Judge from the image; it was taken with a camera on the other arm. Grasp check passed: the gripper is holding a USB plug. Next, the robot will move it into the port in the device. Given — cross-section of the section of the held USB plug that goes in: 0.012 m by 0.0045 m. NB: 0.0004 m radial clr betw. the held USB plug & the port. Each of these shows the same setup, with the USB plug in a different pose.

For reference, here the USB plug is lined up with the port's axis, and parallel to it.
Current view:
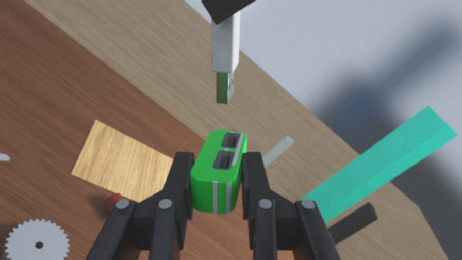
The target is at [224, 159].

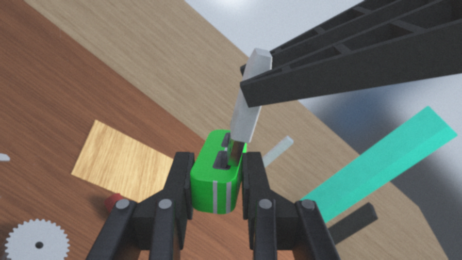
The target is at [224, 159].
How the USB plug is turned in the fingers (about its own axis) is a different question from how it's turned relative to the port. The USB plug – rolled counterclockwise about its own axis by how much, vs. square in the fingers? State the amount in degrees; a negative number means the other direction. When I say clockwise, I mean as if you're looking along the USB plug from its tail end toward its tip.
+3
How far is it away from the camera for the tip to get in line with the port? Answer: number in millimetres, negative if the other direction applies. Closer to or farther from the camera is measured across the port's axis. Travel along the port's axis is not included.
+1
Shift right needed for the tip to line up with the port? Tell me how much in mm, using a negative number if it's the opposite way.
-3
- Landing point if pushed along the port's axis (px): [232, 161]
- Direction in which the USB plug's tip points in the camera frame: [-0.24, 0.86, 0.46]

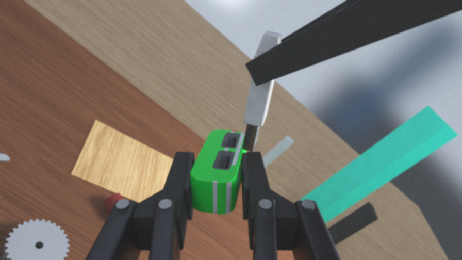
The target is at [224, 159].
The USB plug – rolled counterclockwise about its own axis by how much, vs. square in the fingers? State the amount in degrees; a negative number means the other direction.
0
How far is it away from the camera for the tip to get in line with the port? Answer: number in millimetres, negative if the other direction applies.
-3
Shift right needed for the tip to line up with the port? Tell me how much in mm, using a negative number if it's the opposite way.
-11
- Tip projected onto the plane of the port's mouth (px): [249, 157]
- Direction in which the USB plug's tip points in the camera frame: [-0.15, 0.88, 0.46]

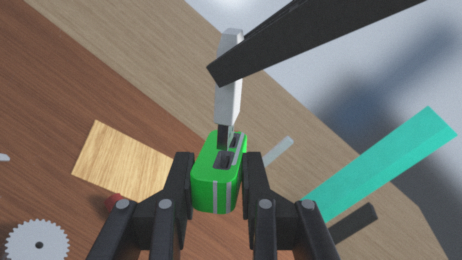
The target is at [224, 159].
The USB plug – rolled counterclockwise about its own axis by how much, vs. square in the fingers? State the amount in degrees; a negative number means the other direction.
0
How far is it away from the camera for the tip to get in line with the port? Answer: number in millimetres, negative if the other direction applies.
-2
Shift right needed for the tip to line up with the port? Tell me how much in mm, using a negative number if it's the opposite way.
0
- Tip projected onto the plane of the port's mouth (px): [224, 157]
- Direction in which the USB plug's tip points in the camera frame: [-0.06, 0.86, 0.50]

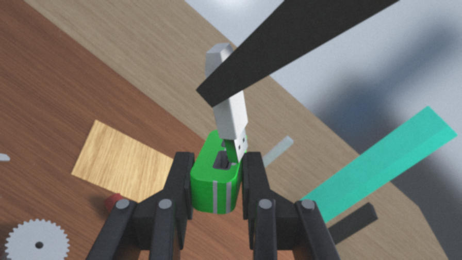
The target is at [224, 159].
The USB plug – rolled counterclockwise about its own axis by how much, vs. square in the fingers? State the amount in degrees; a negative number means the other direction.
0
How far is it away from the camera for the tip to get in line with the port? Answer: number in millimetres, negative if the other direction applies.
0
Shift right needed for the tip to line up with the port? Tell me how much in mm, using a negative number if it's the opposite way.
-6
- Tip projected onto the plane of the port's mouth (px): [238, 160]
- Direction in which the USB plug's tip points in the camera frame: [0.17, 0.84, 0.52]
